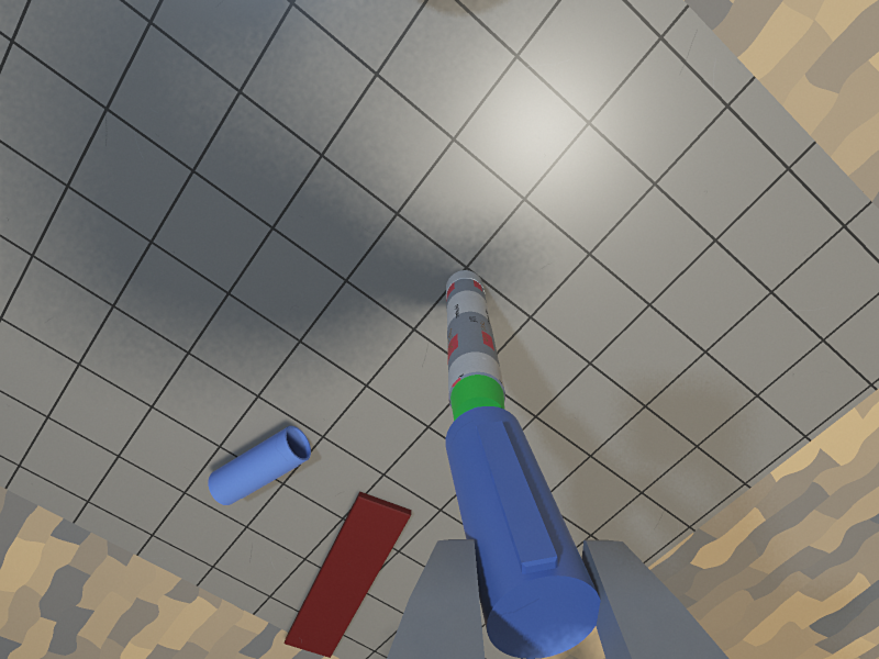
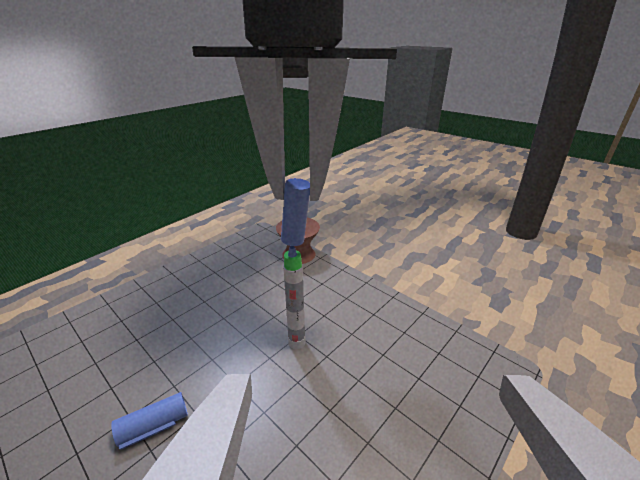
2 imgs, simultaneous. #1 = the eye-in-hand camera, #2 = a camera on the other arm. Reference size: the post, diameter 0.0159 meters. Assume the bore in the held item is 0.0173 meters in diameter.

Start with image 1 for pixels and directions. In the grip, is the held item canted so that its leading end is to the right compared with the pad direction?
no
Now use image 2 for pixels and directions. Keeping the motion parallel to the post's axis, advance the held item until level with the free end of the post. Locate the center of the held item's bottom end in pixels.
[292, 245]
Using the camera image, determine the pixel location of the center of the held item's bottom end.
[292, 239]
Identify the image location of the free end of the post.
[292, 247]
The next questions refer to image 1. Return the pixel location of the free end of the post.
[481, 434]
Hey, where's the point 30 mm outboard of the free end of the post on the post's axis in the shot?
[490, 515]
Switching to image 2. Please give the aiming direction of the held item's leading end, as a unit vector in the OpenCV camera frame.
[-0.13, 0.83, 0.54]
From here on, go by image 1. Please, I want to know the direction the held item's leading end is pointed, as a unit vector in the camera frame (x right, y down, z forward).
[-0.12, -0.40, 0.91]
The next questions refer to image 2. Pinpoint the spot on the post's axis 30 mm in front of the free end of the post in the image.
[290, 216]
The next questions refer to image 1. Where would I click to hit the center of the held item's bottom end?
[483, 438]
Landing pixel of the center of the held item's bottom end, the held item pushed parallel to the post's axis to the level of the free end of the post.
[482, 425]
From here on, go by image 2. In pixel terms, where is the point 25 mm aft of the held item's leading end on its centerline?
[295, 213]
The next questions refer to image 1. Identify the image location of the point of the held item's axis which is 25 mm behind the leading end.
[507, 508]
